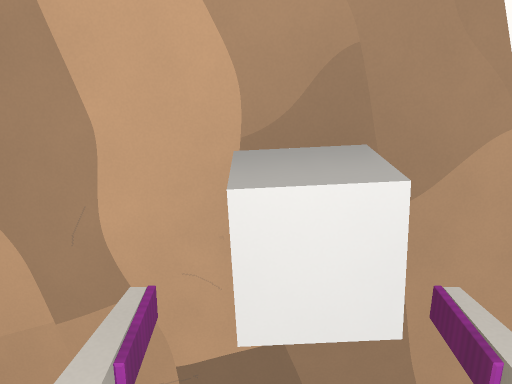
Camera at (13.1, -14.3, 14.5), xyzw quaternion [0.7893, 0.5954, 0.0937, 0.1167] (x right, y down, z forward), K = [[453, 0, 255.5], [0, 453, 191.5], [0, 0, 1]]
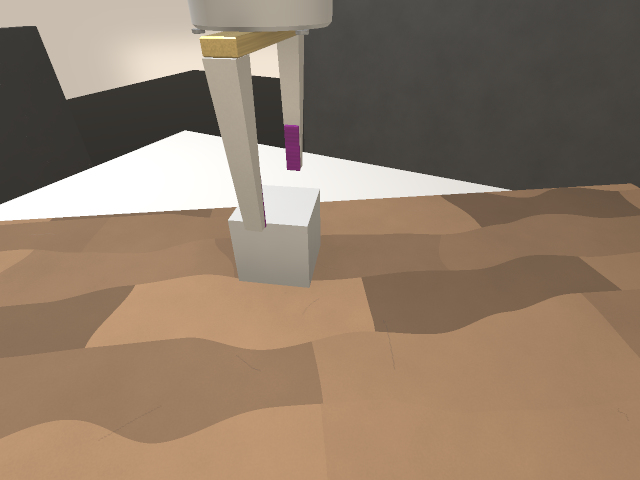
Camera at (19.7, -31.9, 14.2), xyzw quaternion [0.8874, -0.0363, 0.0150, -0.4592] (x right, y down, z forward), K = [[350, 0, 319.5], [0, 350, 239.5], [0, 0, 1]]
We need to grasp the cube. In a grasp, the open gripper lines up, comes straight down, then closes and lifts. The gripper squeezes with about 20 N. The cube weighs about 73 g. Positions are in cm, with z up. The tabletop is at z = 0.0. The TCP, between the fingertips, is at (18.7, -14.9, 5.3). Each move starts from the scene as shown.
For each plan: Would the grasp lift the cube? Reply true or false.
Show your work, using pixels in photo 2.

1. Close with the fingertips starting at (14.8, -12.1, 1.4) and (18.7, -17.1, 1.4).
Open fingertips: (224, 229) and (282, 275)
Their height above the table: 1.4 cm
Way in: clear.
The fingers overlap it by 2.9 cm from their tips.
They meet a corner or a slope.
That's too steep for friction to hold.
Answer: false

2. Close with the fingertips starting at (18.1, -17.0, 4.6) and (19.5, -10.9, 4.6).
Open fingertips: (268, 227) and (293, 174)
Their height above the table: 4.6 cm
Way in: clear.
Between the pads: nothing. They close 0.3 cm short of it.
Answer: false
